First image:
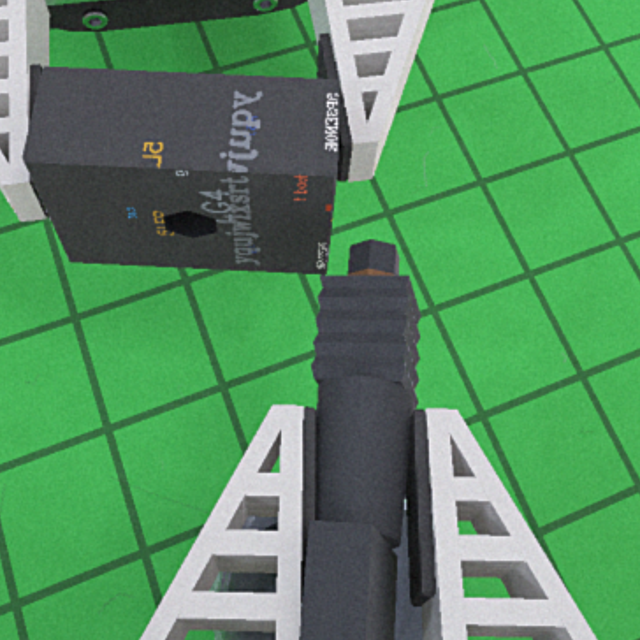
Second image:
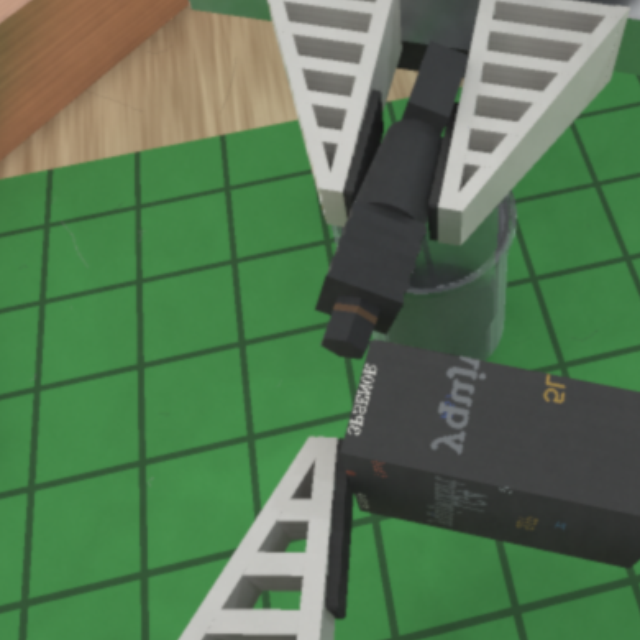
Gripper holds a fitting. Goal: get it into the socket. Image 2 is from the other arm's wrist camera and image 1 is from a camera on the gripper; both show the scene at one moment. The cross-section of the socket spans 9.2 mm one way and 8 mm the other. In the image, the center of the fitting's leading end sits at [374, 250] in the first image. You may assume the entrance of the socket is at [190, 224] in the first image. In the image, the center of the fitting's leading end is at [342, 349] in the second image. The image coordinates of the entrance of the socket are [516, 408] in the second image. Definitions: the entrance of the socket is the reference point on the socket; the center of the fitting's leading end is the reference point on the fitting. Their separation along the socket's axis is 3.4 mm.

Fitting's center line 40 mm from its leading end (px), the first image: [356, 538]
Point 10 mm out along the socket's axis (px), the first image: [183, 285]
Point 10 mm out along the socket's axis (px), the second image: [527, 347]
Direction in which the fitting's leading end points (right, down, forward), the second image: [-0.25, 0.83, -0.49]
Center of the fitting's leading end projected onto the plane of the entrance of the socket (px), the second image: [336, 369]
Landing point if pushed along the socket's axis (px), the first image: [374, 229]
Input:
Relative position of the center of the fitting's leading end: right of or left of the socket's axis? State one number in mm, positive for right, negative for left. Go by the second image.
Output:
-27.8
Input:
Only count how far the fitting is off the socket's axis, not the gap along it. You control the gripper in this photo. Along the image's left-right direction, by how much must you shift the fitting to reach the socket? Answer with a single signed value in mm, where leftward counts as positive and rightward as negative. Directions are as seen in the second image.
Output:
-27.8 mm
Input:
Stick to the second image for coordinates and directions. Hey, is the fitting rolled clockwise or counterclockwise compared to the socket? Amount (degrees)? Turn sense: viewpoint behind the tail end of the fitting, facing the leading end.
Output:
Counterclockwise, 14°
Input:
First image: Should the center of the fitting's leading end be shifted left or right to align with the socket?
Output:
Left
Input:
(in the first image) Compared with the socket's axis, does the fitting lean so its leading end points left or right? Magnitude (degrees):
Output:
Right, 3°
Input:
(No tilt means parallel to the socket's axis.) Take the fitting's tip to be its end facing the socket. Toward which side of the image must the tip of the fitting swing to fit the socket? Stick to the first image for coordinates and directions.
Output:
Left
